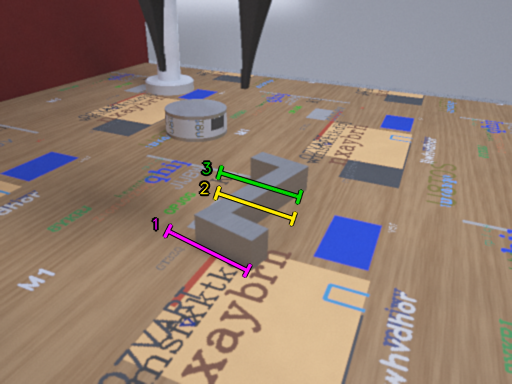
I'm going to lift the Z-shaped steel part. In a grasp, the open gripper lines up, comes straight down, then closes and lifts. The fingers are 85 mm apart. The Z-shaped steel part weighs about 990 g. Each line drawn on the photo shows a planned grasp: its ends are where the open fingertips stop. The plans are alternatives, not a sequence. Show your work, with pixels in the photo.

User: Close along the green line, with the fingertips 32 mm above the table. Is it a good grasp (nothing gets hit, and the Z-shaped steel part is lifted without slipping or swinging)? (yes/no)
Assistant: Open fingertips: [219, 172] and [299, 196]
Way in: clear.
Between the pads: nothing. They close 4 mm short of it.
Answer: no

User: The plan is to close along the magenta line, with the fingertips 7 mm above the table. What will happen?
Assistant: Open fingertips: [167, 230] and [247, 270]
Way in: clear.
Between the pads: nothing. They close 5 mm to the side of it.
Answer: The fingers miss it, and close on air.
